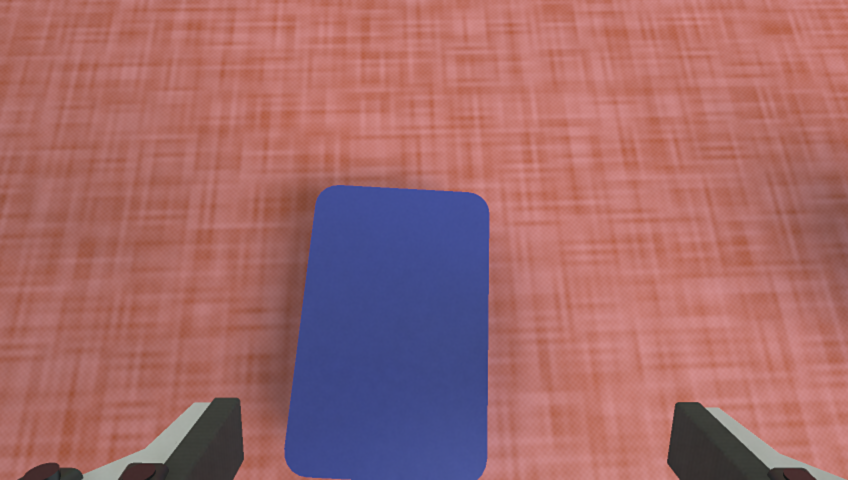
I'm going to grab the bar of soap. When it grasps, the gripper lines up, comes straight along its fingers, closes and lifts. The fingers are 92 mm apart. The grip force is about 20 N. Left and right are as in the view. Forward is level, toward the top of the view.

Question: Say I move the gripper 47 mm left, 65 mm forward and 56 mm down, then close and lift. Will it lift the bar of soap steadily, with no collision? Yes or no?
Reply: No

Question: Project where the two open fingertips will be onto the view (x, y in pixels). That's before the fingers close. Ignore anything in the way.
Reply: [183, 227] and [437, 231]

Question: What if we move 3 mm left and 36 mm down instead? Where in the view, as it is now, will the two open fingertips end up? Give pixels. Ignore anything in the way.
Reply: [274, 421] and [596, 423]
